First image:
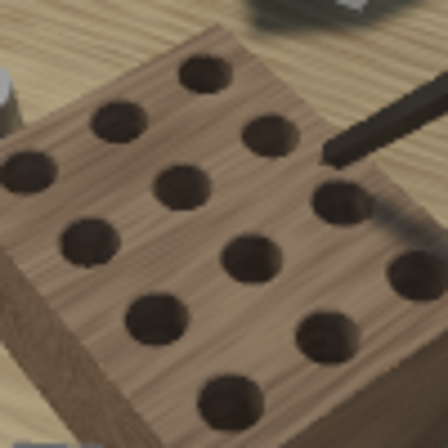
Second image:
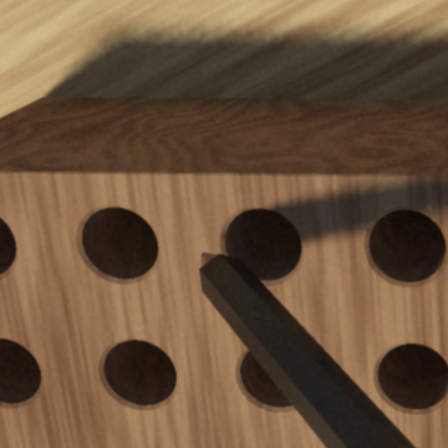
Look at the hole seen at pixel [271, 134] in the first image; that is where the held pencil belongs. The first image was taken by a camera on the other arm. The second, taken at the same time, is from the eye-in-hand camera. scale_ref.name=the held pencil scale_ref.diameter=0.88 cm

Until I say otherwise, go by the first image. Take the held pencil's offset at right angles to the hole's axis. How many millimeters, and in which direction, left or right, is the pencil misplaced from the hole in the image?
12.2 mm, right

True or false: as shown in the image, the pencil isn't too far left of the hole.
True

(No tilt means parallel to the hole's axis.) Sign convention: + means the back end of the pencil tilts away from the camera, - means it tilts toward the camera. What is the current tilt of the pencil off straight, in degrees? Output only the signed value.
-27

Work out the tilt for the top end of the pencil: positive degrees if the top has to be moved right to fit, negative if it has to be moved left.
-20°

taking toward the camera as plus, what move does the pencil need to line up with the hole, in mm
-13.6 mm

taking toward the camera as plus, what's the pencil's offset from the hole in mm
+13.6 mm
